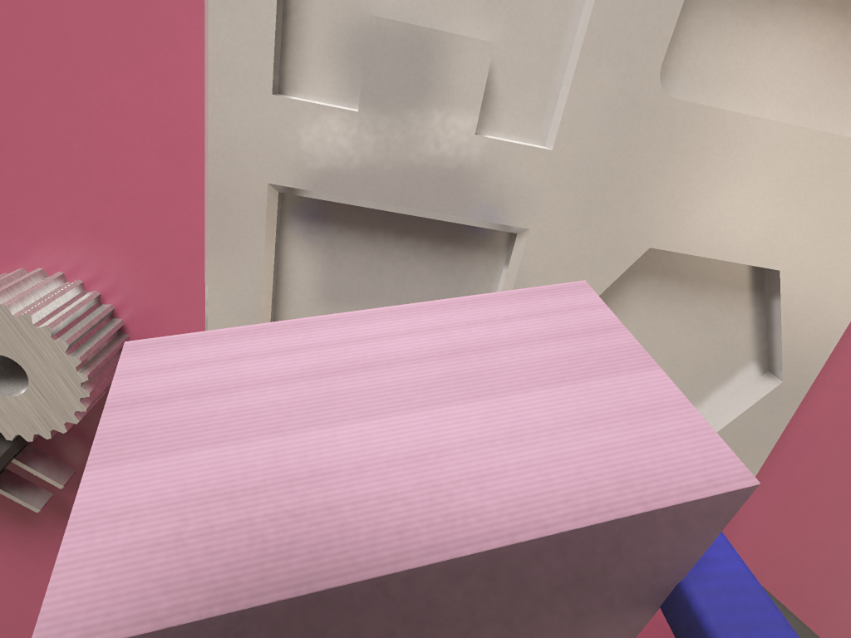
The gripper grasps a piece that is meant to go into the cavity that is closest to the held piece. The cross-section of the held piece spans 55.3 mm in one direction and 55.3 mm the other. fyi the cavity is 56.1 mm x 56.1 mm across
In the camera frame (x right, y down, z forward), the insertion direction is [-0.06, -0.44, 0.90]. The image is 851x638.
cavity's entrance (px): [383, 324]
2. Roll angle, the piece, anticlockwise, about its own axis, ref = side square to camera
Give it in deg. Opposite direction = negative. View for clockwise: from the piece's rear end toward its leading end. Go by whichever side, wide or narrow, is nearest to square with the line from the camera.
-6
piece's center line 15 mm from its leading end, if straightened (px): [381, 525]
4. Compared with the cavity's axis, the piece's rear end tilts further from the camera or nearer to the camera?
further
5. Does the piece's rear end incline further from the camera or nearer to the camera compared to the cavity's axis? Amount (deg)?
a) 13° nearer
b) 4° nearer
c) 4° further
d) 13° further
d
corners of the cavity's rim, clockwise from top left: [276, 193], [519, 235], [466, 426], [264, 402]
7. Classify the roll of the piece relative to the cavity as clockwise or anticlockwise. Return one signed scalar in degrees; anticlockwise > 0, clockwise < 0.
11
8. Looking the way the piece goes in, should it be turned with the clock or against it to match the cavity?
With it
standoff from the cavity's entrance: 51.7 mm
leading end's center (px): [383, 448]
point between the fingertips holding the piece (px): [409, 524]
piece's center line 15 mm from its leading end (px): [403, 539]
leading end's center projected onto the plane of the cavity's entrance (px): [387, 311]
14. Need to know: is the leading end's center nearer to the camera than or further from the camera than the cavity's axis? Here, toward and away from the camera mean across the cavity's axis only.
nearer
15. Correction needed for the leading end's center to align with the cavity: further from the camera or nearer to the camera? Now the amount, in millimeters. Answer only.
3.8 mm further
